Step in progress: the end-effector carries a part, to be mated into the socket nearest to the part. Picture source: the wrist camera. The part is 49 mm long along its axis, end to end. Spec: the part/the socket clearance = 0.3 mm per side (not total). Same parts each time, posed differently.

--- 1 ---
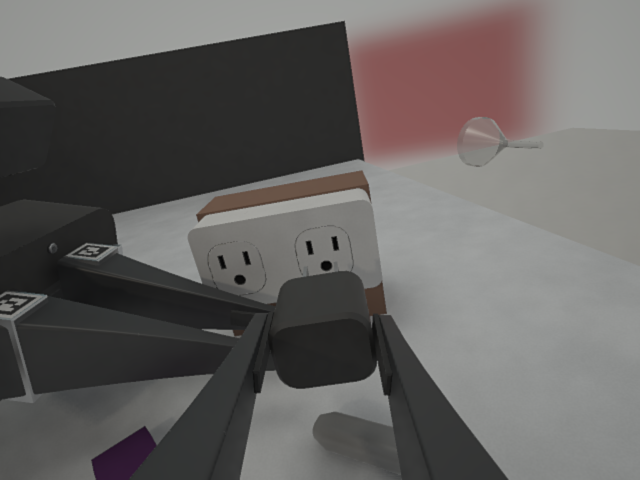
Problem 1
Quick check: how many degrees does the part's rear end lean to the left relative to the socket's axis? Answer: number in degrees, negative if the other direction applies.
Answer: 0

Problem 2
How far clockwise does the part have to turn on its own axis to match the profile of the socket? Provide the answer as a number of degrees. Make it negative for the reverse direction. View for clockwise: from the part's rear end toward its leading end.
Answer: 0
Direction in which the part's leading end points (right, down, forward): [0.01, -0.36, 0.93]

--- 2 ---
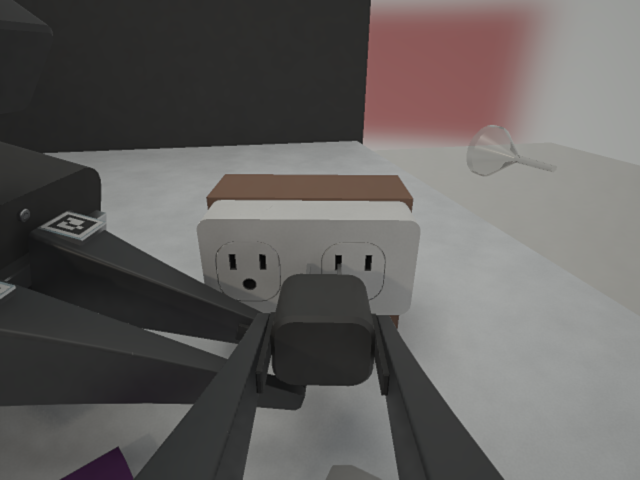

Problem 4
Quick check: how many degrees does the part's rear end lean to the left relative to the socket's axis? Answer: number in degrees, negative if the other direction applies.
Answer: 0

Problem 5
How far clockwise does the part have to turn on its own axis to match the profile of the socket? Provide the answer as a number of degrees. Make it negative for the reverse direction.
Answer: 0
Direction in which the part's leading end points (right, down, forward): [0.02, -0.36, 0.93]
